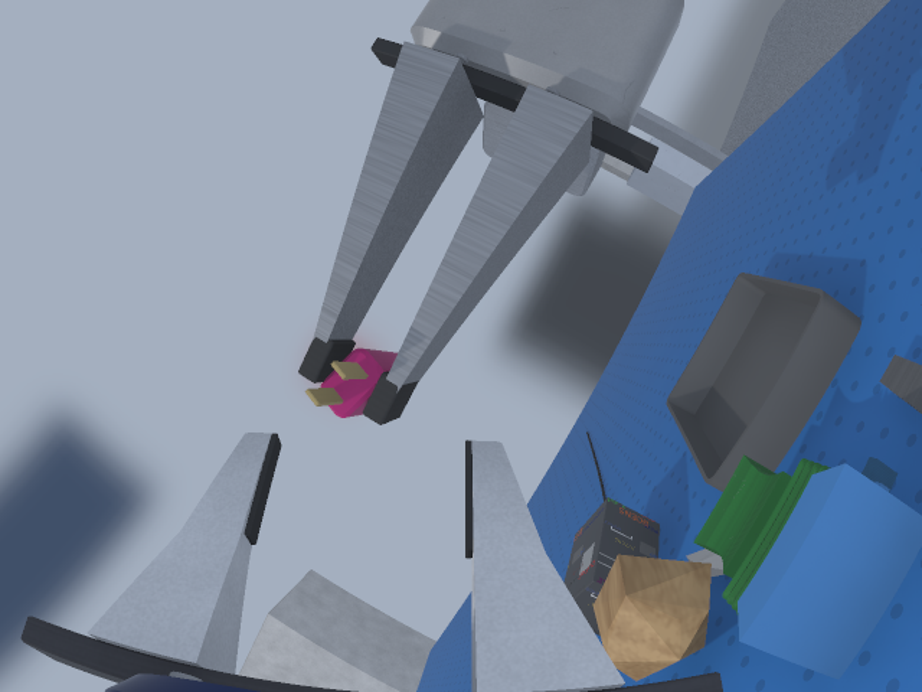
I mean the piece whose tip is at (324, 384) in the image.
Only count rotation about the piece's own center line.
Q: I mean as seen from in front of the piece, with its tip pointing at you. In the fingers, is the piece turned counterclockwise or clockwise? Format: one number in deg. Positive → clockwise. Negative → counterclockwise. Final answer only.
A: 18.0

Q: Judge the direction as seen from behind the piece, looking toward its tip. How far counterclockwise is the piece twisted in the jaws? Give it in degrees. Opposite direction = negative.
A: 18.0

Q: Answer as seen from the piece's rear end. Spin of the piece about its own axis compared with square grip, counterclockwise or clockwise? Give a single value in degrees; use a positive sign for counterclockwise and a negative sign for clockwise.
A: 18.0
